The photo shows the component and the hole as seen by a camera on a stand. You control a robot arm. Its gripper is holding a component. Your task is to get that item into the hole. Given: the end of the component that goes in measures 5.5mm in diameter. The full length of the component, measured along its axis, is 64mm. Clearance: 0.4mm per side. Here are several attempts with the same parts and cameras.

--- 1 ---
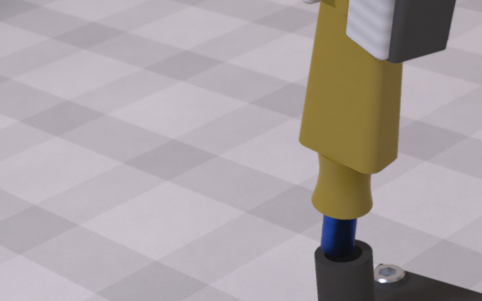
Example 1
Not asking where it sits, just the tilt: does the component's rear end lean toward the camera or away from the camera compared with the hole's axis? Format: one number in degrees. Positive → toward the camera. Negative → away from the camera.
+9
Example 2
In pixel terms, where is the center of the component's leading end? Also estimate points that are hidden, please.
(337, 247)
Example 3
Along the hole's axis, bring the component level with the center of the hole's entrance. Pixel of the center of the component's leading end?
(337, 251)

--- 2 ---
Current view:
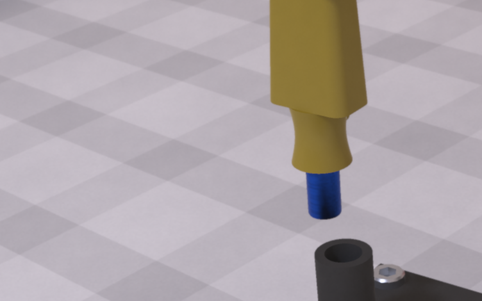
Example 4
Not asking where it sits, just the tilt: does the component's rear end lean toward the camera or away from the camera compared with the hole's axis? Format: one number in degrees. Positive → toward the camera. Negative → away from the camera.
-1
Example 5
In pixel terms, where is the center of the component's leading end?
(325, 212)
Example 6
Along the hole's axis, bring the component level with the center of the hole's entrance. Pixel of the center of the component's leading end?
(327, 241)

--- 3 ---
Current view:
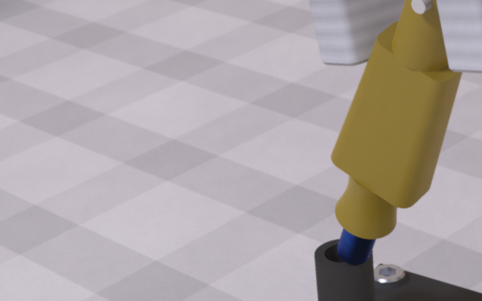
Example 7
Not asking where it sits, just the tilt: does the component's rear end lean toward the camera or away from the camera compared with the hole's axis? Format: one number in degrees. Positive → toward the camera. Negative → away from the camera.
+21
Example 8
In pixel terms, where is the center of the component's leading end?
(353, 252)
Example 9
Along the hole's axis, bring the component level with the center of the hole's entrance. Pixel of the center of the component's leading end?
(353, 259)

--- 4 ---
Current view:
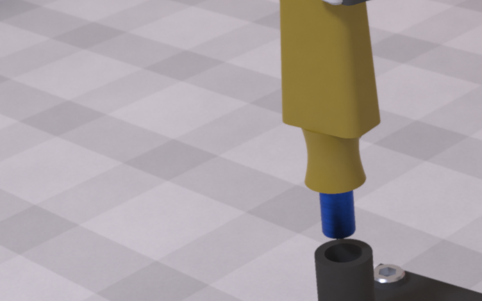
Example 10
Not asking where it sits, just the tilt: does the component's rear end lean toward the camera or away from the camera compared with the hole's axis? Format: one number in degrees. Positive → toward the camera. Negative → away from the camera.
0
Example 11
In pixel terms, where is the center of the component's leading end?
(339, 231)
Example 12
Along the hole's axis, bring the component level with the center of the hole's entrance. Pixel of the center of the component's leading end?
(340, 249)

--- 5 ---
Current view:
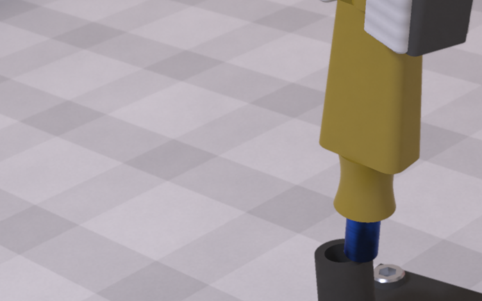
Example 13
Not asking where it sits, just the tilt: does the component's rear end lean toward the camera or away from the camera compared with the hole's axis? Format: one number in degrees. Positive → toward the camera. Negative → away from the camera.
+6
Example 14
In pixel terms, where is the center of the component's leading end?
(360, 253)
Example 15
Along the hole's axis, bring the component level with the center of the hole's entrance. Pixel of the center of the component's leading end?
(361, 259)
